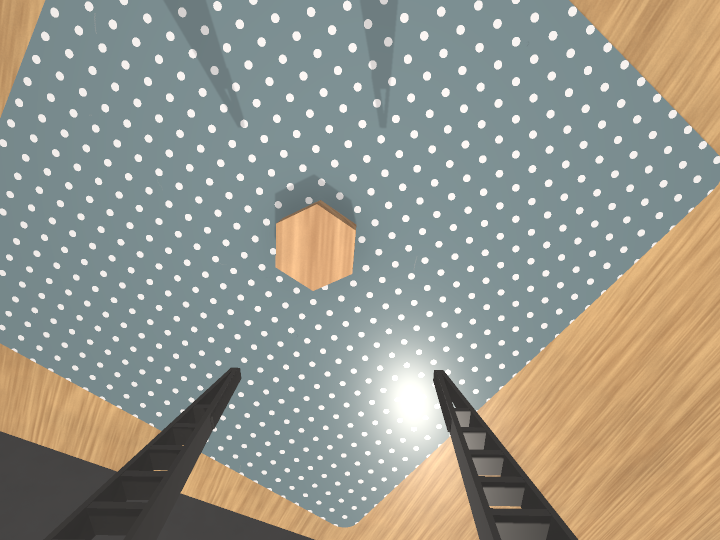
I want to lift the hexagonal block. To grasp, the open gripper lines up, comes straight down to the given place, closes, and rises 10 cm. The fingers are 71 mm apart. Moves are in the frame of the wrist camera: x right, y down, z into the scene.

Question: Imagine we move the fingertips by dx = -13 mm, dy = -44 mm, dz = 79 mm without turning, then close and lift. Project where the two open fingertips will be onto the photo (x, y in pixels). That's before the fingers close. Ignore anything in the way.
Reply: (263, 260) and (383, 260)

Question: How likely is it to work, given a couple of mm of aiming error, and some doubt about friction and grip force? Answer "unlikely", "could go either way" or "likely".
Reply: likely

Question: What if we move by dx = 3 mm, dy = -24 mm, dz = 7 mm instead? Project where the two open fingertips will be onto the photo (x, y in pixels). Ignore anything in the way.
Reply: (253, 305) and (437, 307)

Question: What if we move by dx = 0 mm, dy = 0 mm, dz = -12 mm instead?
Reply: (229, 383) and (440, 385)

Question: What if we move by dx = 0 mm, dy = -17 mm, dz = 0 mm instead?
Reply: (241, 327) and (433, 329)
